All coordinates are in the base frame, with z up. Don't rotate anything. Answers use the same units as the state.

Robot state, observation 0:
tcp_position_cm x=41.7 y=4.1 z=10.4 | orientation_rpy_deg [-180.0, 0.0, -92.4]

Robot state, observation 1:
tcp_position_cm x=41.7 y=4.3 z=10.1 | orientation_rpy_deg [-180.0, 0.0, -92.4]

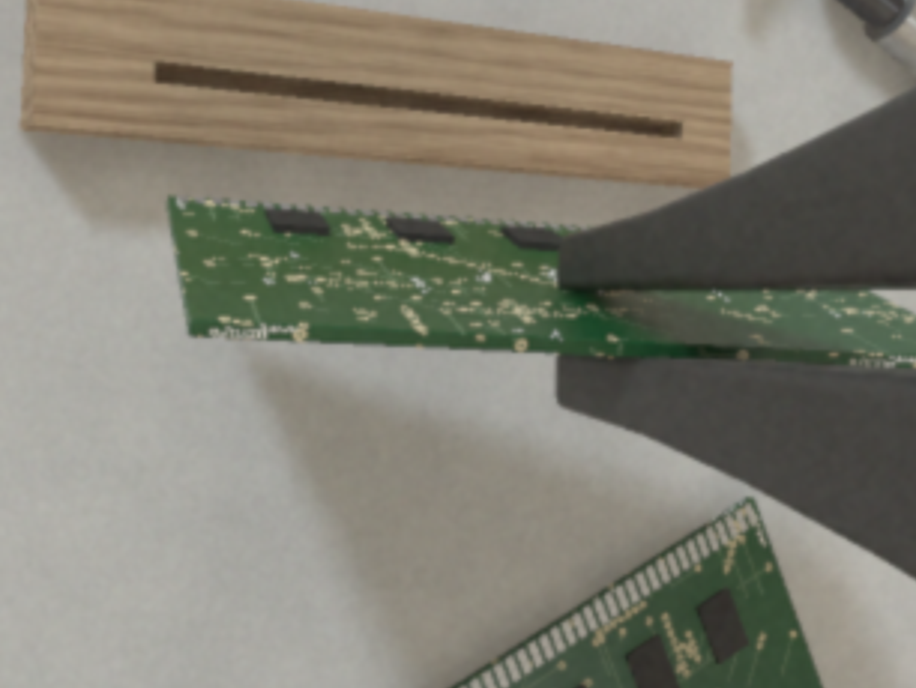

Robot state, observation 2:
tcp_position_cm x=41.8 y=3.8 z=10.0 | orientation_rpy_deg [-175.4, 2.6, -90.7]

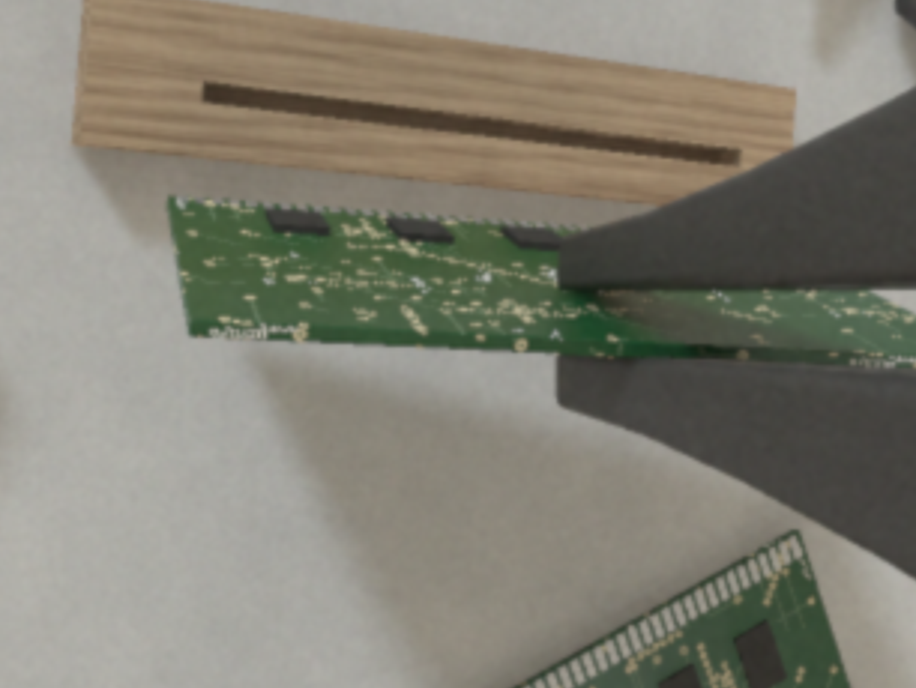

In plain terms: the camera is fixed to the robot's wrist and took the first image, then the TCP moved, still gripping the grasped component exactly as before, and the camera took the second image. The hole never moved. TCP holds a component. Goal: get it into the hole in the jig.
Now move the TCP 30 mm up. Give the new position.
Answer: x=41.8 y=3.8 z=13.0
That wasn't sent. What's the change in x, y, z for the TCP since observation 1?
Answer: x=0.1 y=-0.5 z=-0.1
